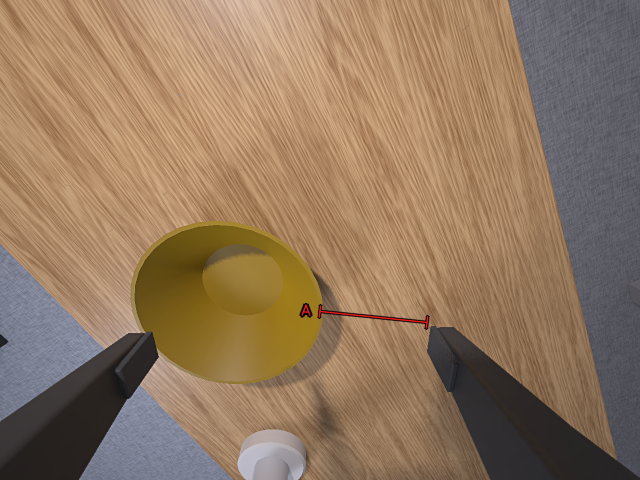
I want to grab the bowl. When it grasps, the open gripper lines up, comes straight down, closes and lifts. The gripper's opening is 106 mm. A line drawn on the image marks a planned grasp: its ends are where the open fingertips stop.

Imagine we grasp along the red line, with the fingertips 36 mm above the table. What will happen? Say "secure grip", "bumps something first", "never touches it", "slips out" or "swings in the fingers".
bumps something first
